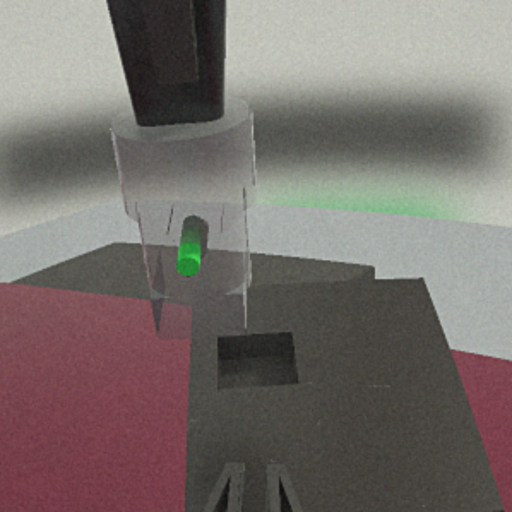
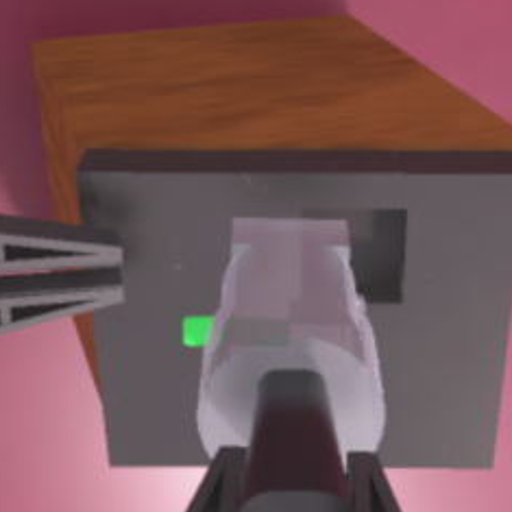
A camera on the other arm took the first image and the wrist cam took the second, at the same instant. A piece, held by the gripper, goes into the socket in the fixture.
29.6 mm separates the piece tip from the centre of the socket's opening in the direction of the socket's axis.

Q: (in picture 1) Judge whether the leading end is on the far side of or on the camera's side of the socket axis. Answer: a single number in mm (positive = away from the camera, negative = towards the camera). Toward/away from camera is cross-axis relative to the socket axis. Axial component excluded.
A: -13.4
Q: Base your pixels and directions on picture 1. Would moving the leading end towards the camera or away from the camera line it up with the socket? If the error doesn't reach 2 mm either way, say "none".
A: Away
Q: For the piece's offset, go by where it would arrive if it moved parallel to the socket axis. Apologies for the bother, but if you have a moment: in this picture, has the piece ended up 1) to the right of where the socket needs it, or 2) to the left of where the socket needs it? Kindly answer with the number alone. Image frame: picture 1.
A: 2
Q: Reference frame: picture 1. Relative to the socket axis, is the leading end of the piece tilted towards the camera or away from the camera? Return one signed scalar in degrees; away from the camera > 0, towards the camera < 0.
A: -1.4
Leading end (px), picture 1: [204, 312]
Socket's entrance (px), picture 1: [256, 359]
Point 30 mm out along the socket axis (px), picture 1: [250, 275]
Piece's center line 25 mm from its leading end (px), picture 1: [193, 225]
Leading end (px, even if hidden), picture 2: [288, 267]
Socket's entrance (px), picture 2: [353, 257]
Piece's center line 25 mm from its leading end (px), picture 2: [289, 331]
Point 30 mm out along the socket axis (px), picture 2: [358, 323]
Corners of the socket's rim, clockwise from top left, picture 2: [301, 208], [407, 209], [402, 303], [301, 303]
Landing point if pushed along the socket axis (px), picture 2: [290, 206]
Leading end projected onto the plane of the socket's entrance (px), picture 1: [215, 395]
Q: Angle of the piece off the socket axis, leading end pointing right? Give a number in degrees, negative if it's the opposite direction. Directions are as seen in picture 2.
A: -1.4
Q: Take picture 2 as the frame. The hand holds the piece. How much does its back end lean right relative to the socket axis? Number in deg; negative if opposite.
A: 1.4
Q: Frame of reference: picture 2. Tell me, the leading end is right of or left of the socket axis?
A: Left
